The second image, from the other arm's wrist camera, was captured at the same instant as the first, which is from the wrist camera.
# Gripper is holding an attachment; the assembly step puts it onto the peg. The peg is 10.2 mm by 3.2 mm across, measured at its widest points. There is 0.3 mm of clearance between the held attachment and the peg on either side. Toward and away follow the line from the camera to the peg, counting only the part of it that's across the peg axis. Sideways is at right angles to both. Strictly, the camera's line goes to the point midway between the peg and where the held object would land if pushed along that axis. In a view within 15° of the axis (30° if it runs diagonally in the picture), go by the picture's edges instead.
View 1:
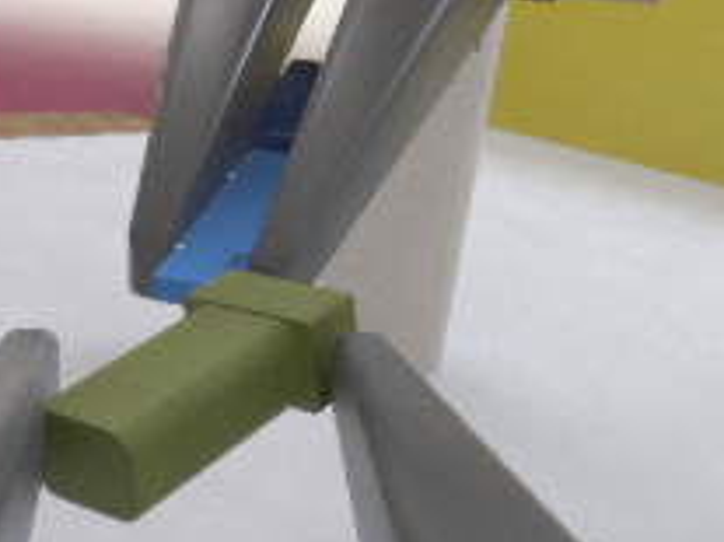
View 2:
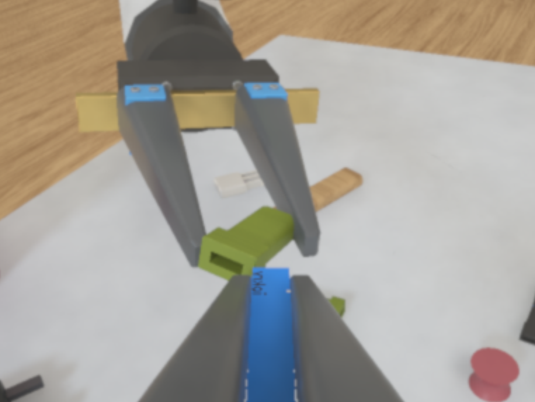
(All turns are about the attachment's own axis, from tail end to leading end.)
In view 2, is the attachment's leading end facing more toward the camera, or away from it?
toward

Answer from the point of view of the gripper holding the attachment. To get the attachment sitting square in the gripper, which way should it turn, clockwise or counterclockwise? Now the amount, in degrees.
clockwise, 10°

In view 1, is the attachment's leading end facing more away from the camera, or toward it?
away
